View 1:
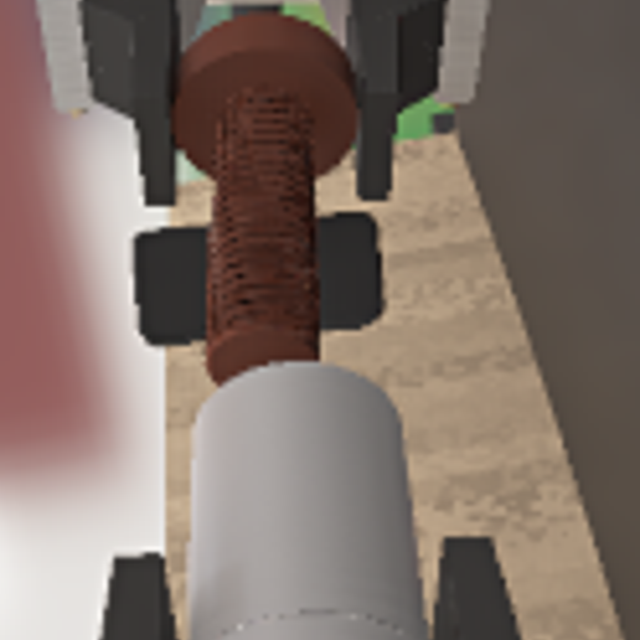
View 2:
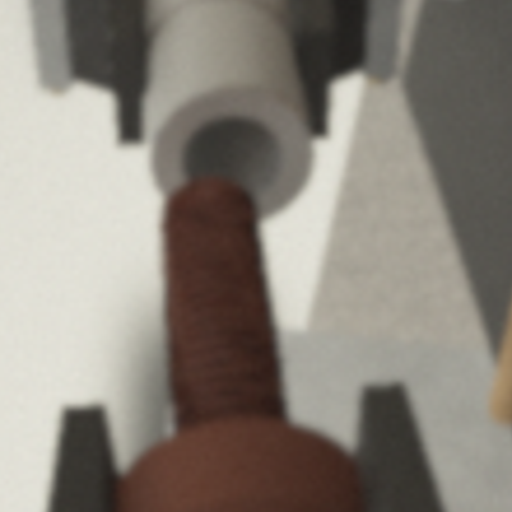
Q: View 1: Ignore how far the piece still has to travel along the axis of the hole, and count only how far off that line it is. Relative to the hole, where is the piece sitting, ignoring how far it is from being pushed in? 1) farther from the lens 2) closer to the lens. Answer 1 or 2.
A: 2
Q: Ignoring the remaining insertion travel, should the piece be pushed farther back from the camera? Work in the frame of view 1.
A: Yes.
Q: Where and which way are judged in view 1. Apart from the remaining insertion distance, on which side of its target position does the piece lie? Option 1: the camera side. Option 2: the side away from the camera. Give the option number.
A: 1
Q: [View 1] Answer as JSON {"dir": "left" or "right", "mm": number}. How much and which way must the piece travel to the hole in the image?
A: {"dir": "right", "mm": 4.3}
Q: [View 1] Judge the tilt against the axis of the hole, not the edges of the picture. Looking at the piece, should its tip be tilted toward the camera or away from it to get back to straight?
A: toward
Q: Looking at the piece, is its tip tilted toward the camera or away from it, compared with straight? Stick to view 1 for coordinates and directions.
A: away
